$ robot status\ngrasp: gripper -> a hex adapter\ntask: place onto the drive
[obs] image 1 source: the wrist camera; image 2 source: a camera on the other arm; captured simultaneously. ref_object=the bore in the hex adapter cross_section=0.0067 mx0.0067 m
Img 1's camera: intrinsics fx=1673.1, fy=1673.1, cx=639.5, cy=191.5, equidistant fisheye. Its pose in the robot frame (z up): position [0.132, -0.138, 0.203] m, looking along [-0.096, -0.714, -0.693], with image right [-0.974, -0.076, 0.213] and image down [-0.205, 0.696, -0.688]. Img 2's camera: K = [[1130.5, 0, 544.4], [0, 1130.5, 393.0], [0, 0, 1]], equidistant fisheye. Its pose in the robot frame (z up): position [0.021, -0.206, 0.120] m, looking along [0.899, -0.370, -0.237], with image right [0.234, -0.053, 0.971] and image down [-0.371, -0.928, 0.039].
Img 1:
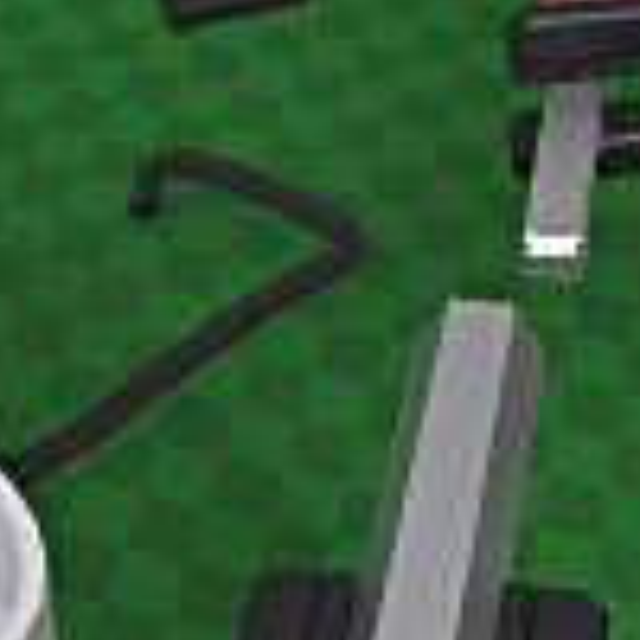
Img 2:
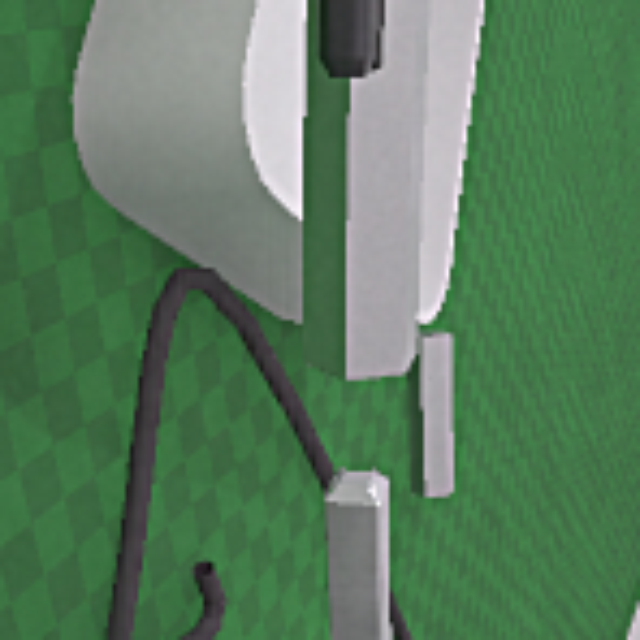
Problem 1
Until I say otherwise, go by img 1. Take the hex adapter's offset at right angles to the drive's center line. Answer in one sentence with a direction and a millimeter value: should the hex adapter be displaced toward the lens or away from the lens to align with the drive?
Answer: It should be displaced 1 mm toward the lens.

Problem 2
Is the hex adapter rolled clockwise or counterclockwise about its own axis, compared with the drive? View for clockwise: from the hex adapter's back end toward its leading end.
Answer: counterclockwise

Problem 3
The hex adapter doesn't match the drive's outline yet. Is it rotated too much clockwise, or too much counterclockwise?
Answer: It's rotated too much counterclockwise.
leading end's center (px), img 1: (482, 341)
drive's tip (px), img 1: (551, 267)
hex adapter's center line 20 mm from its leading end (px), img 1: (453, 486)
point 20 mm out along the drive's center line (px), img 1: (532, 400)
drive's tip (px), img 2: (356, 478)
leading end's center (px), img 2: (361, 360)
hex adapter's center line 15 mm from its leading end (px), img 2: (362, 229)
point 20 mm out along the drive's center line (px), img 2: (354, 306)
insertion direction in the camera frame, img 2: [-0.06, 0.92, 0.39]
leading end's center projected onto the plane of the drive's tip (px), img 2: (362, 453)
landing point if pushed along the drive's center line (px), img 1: (495, 268)
